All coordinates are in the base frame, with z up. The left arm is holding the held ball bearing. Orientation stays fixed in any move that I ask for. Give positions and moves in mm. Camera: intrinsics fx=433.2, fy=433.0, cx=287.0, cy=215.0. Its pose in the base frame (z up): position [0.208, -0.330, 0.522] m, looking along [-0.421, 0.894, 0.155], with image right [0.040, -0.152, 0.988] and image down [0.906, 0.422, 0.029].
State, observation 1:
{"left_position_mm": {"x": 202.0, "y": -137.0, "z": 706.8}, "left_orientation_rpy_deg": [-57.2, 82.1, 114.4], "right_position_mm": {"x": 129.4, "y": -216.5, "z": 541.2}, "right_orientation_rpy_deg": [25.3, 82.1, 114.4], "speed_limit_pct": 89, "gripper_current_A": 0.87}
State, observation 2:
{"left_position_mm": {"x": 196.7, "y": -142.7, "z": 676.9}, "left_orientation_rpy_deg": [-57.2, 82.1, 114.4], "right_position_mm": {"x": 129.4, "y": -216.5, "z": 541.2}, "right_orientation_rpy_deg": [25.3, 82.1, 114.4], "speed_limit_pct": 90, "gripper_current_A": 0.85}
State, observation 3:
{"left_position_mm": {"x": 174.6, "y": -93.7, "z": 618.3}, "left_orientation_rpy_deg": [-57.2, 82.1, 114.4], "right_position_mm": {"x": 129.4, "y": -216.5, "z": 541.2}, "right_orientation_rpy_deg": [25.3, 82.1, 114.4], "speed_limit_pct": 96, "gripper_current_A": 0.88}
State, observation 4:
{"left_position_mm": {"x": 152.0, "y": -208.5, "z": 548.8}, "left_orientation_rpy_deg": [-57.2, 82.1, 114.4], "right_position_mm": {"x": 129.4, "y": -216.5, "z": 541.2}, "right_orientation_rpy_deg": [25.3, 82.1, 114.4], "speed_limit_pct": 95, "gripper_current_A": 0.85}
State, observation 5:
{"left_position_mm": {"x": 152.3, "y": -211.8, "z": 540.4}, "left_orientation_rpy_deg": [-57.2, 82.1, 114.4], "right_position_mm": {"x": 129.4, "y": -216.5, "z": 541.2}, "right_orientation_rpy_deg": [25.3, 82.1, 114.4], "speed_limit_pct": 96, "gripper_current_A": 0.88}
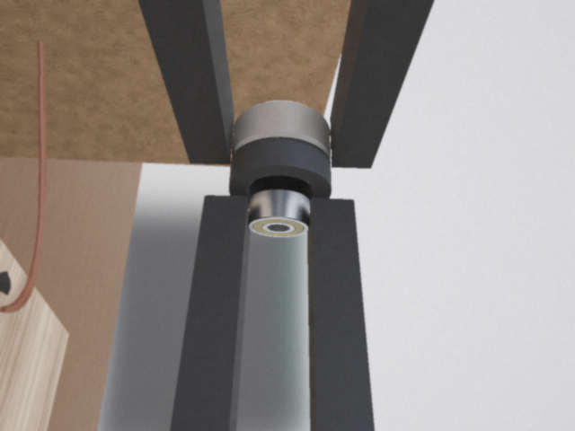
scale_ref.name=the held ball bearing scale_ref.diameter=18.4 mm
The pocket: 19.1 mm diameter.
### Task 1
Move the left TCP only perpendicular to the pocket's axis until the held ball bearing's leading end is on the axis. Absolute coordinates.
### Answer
{"x": 152.3, "y": -213.9, "z": 540.2}

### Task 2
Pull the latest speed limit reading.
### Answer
96%

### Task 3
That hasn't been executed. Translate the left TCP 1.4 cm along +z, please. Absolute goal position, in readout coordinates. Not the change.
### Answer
{"x": 152.3, "y": -211.8, "z": 554.4}
